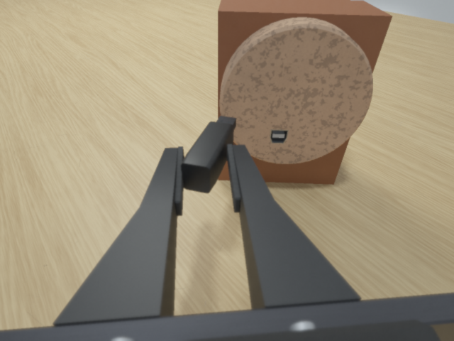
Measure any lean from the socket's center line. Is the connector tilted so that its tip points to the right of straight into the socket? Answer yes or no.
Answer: yes
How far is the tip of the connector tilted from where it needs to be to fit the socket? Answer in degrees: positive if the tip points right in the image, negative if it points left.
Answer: +12°
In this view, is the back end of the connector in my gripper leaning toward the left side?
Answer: Yes
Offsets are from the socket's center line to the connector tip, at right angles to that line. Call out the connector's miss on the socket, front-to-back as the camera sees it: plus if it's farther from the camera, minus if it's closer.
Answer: -19 mm
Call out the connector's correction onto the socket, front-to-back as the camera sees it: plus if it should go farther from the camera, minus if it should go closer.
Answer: +19 mm
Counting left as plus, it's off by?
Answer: 25 mm
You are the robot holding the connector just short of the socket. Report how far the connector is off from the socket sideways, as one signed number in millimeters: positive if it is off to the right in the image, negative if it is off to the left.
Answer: -25 mm
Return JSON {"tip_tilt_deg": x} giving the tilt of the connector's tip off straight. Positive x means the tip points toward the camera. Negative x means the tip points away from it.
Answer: {"tip_tilt_deg": -6}
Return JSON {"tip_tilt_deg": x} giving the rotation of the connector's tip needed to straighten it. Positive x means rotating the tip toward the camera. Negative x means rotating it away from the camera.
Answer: {"tip_tilt_deg": 6}
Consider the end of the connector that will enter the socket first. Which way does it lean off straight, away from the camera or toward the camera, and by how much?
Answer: Away from the camera, 6°
